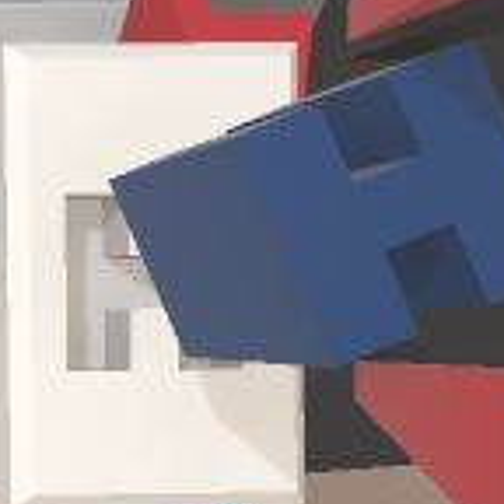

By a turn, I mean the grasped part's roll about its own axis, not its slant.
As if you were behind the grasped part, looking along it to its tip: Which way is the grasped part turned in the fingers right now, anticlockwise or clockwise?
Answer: anticlockwise

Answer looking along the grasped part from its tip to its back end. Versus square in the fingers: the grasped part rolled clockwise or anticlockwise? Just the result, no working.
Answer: clockwise

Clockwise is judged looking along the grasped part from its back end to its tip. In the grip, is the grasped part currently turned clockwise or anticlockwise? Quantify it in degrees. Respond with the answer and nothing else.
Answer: 22° anticlockwise

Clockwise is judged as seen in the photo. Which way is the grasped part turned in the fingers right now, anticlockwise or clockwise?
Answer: anticlockwise
